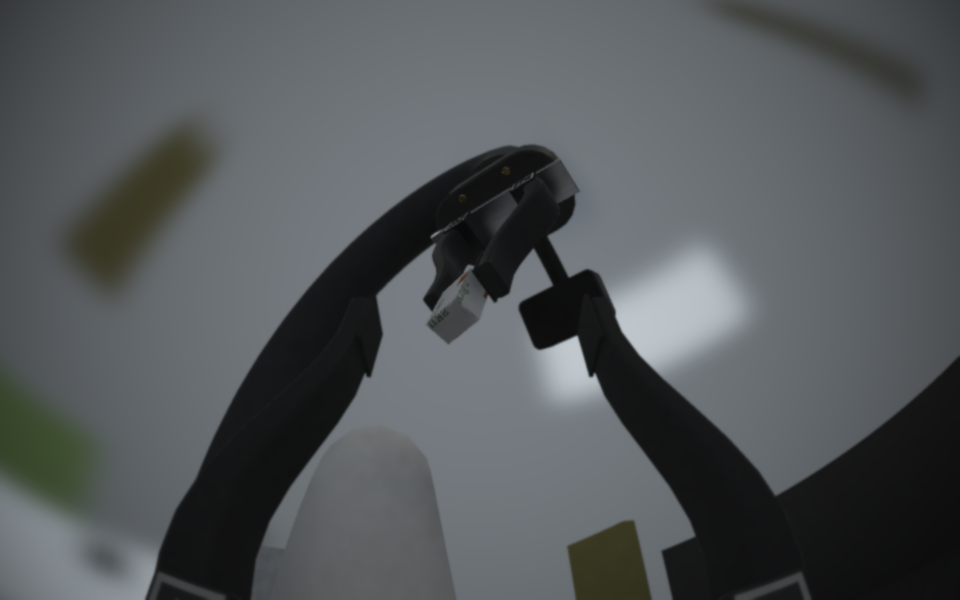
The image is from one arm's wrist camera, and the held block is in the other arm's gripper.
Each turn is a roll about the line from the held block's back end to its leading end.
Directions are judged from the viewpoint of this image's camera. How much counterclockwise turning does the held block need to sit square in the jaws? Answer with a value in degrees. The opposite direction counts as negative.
-12
